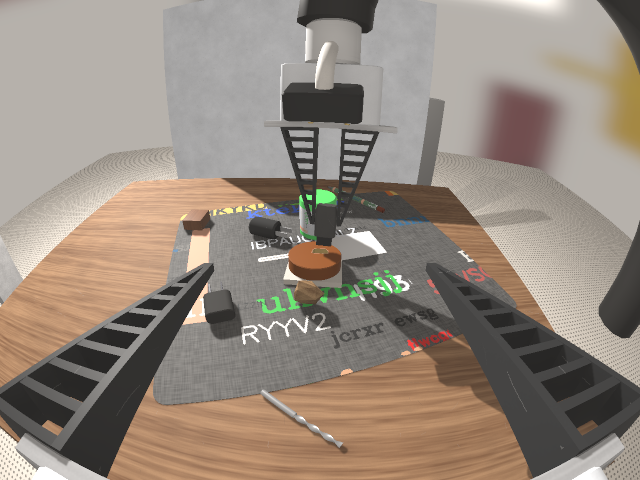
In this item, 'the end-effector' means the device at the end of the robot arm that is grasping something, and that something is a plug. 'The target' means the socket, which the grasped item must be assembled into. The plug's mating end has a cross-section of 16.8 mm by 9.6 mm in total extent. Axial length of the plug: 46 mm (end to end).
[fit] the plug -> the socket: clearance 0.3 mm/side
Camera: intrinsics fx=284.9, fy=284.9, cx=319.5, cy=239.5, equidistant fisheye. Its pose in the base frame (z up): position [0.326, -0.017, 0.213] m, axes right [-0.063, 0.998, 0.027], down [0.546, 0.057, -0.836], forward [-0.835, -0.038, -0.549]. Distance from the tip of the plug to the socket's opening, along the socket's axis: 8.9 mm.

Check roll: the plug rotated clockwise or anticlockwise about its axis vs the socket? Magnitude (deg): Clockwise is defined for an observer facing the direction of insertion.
Unclear from this view: probably between 25 degrees clockwise and 7 degrees anticlockwise. I'd look again from closer, or from another side.

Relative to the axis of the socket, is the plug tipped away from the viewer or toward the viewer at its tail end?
Away

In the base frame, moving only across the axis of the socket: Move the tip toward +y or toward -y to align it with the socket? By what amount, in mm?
-y, 3.9 mm

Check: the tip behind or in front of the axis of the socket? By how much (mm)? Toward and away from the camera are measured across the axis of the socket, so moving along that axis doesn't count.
Unclear from this view: probably between 2.0 mm in front and 8.0 mm behind. I'd look again from closer, or from another side.

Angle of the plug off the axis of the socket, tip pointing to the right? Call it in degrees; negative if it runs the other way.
-2

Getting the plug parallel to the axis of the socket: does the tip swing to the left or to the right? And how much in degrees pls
Right, 2 degrees

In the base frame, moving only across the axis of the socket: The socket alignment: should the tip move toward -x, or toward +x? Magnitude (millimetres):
Can't tell exactly from this view: probably between 4.0 mm -x and 6.0 mm +x. A closer look or another angle would help.

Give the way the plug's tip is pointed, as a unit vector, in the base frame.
[0.19, -0.03, -0.98]

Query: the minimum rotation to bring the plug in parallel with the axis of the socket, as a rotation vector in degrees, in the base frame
[1, 5, 0]

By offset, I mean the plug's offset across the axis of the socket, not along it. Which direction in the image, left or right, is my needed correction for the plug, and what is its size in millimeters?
Left, 3.9 mm

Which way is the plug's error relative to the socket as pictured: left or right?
Right

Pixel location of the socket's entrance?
[320, 251]

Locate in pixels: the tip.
[324, 244]

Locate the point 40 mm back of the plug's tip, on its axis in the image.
[326, 210]

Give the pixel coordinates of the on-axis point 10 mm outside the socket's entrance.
[320, 243]

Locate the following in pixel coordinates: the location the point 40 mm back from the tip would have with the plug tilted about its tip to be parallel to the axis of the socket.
[325, 211]

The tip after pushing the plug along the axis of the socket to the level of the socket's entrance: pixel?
[323, 251]
